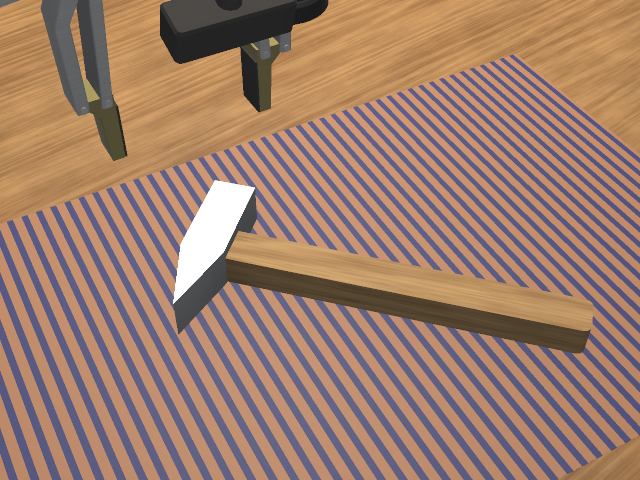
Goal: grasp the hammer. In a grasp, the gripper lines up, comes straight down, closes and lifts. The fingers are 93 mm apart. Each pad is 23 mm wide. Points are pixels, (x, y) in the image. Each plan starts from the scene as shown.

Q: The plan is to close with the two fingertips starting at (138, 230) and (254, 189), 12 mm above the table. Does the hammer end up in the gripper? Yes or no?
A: No

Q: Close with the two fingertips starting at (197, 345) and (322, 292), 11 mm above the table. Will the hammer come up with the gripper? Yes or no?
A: No

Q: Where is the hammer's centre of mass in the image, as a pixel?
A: (235, 249)
